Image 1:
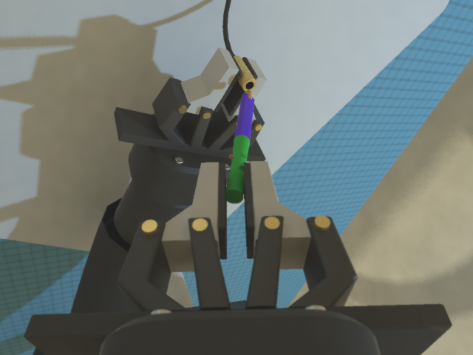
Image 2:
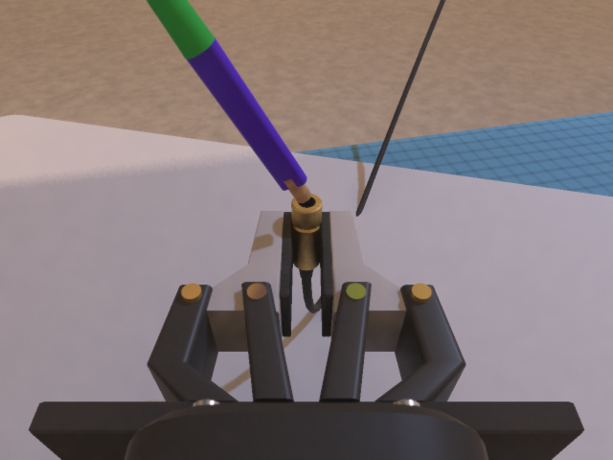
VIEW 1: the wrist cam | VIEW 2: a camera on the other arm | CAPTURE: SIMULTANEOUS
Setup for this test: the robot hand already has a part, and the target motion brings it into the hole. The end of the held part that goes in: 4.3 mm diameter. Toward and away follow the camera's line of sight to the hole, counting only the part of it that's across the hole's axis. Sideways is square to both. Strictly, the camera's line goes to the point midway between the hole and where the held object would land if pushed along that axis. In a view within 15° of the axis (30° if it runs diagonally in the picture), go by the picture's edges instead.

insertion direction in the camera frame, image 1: [-0.34, -0.73, 0.59]
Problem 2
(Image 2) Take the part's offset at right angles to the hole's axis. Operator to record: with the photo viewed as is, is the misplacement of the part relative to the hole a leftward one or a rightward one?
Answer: Leftward
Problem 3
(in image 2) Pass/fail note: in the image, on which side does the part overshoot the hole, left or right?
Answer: Left
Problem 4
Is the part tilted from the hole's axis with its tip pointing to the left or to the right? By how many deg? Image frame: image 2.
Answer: right, 27.1°
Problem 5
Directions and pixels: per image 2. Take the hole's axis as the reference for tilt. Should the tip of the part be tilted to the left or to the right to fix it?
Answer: The tip should be tilted to the left.
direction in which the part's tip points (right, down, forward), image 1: [0.09, -0.65, 0.75]
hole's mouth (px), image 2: (306, 201)
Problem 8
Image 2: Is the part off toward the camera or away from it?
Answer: toward
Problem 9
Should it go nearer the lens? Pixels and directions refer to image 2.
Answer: No
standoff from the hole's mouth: 3.8 mm
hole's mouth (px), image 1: (249, 85)
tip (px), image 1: (248, 93)
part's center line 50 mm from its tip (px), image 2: (180, 20)
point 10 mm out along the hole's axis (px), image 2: (307, 171)
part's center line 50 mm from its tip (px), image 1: (240, 149)
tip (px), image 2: (304, 197)
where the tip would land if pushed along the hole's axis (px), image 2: (304, 208)
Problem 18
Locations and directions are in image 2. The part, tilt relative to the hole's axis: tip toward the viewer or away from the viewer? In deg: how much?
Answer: away, 4.1°
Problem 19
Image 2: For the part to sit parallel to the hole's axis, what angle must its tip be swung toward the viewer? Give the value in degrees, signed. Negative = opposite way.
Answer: +4.1
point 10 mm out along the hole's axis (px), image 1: (256, 96)
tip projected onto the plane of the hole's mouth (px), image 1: (246, 89)
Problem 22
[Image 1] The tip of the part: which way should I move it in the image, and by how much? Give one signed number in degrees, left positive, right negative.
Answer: 17.2°
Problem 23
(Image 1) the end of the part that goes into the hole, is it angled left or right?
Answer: right
